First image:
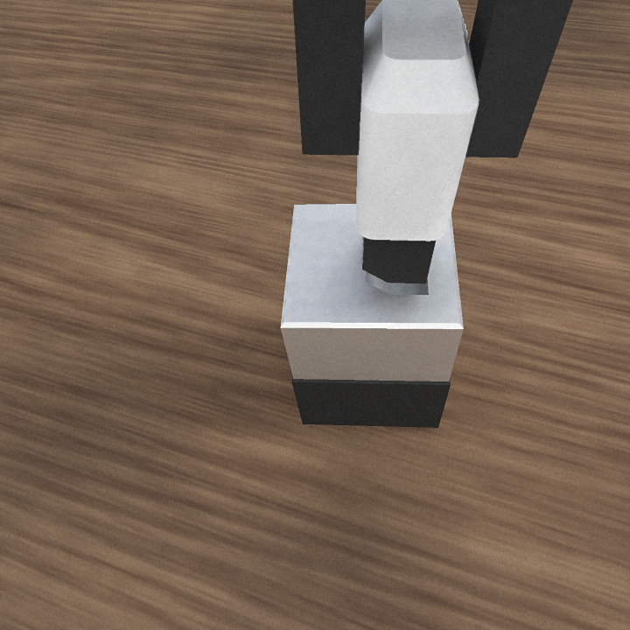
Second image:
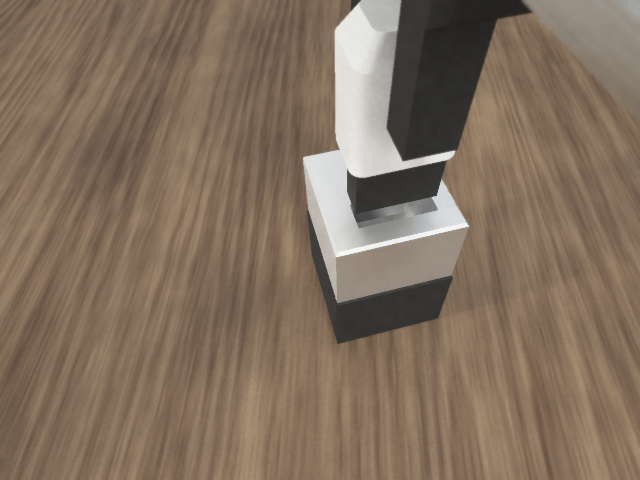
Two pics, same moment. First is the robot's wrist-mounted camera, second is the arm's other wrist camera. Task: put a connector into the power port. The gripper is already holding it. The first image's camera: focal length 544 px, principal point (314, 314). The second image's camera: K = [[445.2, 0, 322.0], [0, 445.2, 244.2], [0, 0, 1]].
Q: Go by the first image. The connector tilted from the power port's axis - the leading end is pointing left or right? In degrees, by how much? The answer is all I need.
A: 3 degrees left
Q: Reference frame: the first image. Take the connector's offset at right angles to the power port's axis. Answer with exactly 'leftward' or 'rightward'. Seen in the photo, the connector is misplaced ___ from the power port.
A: leftward
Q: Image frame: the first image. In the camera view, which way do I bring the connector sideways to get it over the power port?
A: To the right
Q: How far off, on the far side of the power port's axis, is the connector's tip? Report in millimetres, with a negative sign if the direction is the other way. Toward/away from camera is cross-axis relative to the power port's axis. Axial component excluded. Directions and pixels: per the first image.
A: -1.0
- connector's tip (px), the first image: (392, 243)
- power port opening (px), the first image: (395, 254)
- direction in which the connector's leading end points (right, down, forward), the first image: [0.03, 0.55, 0.83]
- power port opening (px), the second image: (390, 201)
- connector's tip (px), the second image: (388, 186)
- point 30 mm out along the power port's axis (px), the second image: (400, 117)
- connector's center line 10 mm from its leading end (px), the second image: (391, 162)
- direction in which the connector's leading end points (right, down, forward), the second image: [0.03, 0.55, 0.83]
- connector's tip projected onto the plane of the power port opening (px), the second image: (386, 199)
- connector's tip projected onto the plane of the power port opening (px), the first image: (391, 257)
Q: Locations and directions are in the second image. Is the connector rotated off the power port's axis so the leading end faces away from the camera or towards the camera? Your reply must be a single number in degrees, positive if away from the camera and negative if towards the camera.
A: 3
